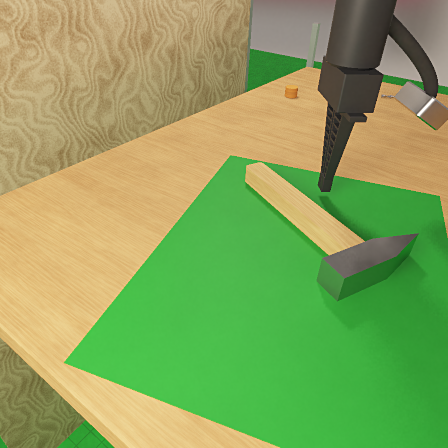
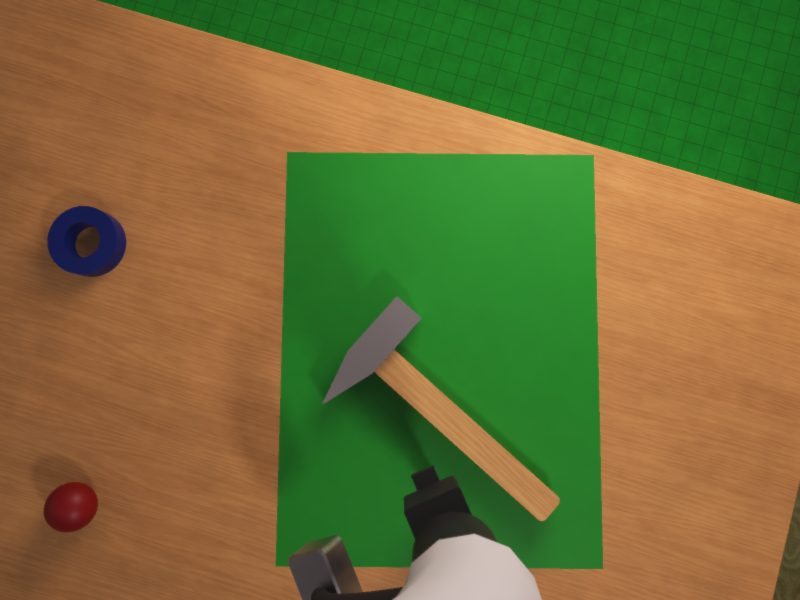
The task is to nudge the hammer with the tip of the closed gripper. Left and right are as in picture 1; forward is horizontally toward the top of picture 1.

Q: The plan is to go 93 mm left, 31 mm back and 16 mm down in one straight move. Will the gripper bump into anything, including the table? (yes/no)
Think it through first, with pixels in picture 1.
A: Path of the gripper's tip: [323, 188] to [249, 210]
Height above the table: 11 mm to -5 mm
After 37 mm, a finger hits the hammer at [295, 188].
Answer: yes
